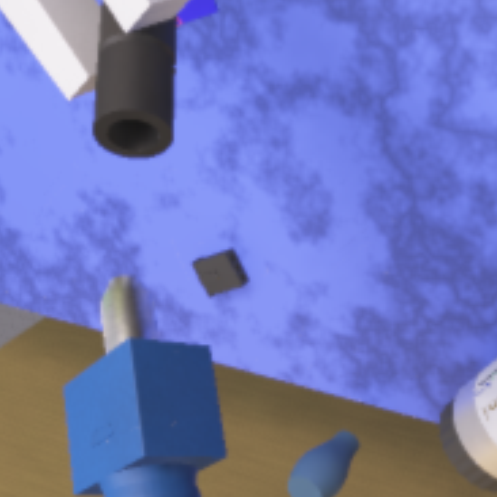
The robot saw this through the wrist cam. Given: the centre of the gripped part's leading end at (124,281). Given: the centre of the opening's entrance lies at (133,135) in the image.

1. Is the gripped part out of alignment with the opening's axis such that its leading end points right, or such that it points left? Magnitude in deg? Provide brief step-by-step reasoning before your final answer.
Leading end at (124,281)
20 mm back along its center line: (143,429)
If it were straight, that would be at (117,427)
The difference has a component of 26.1 px right
At about 8.3 px/mm, that's 26.1 / 8.3 = 3.1 mm
Its rear end leans asin(3.1 / 20) = 9° that way, so its leading end points left
Final answer: left, 9 degrees
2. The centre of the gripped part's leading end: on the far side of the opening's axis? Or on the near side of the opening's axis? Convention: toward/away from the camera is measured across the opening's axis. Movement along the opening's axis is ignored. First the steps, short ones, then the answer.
Leading end at (124,281), opening at (133,135)
Gap along the axis ≈ 28.9 mm
Pushed straight in, it lands at (133,100)
Its miss has a component of 35.1 px to the near side
Scale that way ≈ 4.28 px/mm
Offset = 35.1 / 4.28 = 8.2 mm
Final answer: near side
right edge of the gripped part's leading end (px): (140,280)
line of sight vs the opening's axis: 54 degrees
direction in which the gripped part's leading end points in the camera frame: [-0.17, -0.94, 0.30]
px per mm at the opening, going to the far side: 4.1
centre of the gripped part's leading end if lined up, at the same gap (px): (124,309)
